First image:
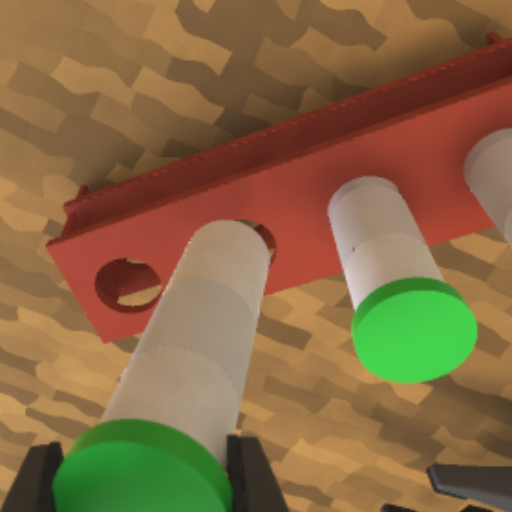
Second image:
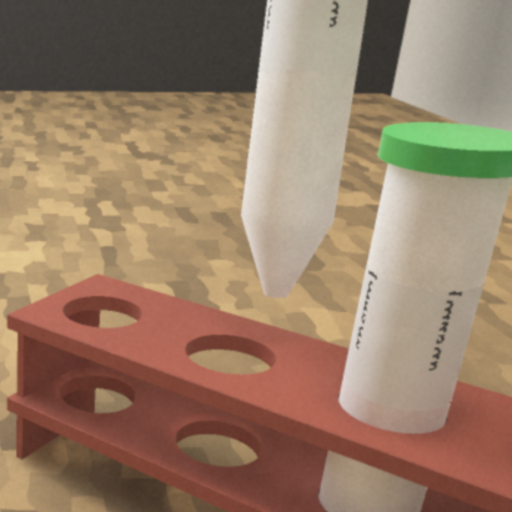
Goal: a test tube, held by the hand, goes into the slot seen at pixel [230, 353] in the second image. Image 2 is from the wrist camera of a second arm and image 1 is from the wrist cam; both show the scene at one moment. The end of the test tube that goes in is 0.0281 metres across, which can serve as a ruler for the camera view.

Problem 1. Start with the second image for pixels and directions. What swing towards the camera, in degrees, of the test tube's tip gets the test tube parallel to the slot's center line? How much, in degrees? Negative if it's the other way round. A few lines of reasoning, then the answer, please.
If it were straight, the test tube would be seen about 69° from end-on
It's seen about 80° from end-on
Its tail end leans 80 - 69 = 11° further from the camera, so its tip points nearer to the camera
So: -11
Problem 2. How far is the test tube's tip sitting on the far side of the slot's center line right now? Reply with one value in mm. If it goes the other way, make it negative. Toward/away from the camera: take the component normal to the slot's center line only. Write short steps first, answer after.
The second image: tip at (275, 295), slot at (230, 353)
The first image: tip at (237, 230), slot at (241, 250)
Let g be the gap along the axis, d the offset away from the second image's camera, and s the offset to the right in the second image
s ≈ 11.5 mm
In the second image it looks 20.6 mm out along the axis: 0.9 g + 0.43 d - 0.01 s = 20.6
In the first image it looks -7.4 mm out along the axis: 0.53 g - 0.64 d - 0.56 s = -7.4
Solving: g = 16.0 mm, d = 14.7 mm
So: 14.7
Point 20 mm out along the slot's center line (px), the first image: (242, 278)
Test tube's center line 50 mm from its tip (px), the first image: (215, 292)
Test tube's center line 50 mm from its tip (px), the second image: (297, 138)
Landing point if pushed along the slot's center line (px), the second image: (268, 339)
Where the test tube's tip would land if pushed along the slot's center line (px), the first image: (236, 209)
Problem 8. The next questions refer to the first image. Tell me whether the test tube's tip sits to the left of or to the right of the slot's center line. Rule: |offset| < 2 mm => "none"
none
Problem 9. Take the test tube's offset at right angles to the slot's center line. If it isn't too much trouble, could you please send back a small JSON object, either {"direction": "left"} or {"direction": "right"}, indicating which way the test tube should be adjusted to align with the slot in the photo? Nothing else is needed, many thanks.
{"direction": "right"}
